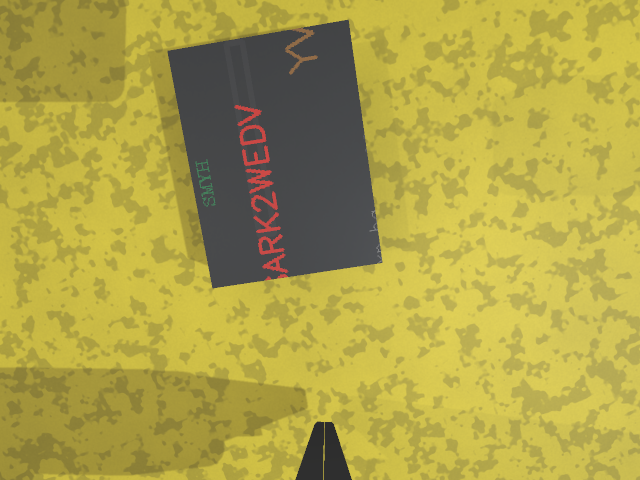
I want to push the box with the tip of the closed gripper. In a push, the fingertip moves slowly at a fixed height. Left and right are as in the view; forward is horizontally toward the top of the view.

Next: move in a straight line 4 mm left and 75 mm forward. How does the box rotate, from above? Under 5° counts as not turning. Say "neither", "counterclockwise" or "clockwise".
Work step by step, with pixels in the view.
The push goes from (324, 428) to (310, 198).
In the view, it goes mostly up.
The center of mass is at (281, 163).
The push's line passes right of the center of mass.
Pushing up, right of the center of mass, turns it counterclockwise.
Answer: counterclockwise

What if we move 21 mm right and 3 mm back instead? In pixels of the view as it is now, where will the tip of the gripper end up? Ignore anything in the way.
(389, 437)

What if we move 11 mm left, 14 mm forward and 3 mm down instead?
(292, 383)

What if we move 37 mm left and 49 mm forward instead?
(207, 282)
